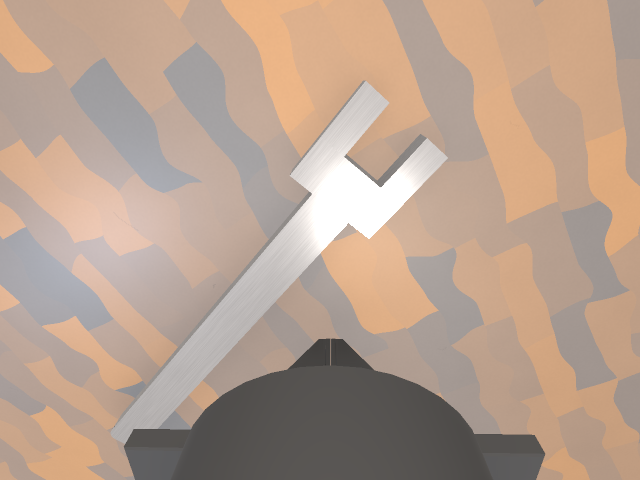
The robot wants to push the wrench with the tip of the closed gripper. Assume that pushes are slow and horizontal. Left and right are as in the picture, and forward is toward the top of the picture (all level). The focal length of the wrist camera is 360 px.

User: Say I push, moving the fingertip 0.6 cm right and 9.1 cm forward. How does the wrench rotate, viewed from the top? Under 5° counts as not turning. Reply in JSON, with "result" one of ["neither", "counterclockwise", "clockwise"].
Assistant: {"result": "counterclockwise"}

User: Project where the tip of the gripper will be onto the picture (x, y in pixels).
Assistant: (355, 85)
